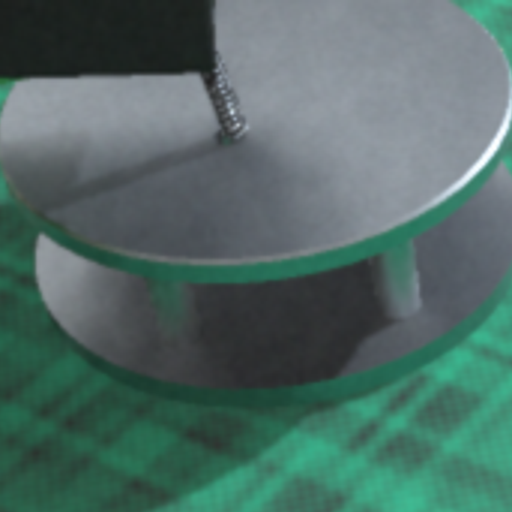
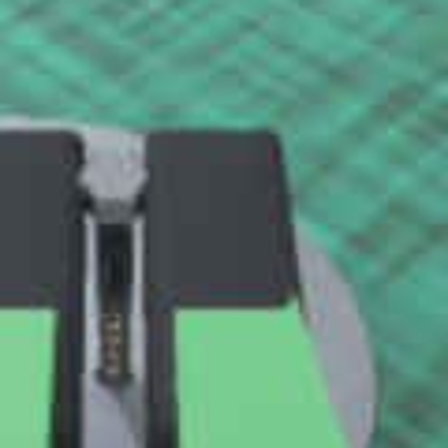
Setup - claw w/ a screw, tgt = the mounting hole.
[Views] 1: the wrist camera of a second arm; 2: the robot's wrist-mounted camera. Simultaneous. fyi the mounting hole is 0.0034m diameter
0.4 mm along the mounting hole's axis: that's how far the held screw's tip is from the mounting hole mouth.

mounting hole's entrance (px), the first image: (228, 136)
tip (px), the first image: (235, 131)
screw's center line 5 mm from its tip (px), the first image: (218, 88)
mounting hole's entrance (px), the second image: (114, 375)
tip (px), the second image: (114, 363)
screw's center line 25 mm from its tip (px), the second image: (114, 182)
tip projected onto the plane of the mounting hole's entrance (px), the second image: (113, 366)
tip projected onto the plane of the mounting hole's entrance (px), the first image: (236, 135)
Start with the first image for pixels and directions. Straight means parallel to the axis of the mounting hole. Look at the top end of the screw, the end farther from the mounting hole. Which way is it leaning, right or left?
Left
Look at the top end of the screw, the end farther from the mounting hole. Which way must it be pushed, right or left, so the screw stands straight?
Right
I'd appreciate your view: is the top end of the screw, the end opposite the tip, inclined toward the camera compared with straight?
No
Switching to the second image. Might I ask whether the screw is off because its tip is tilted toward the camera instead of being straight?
No
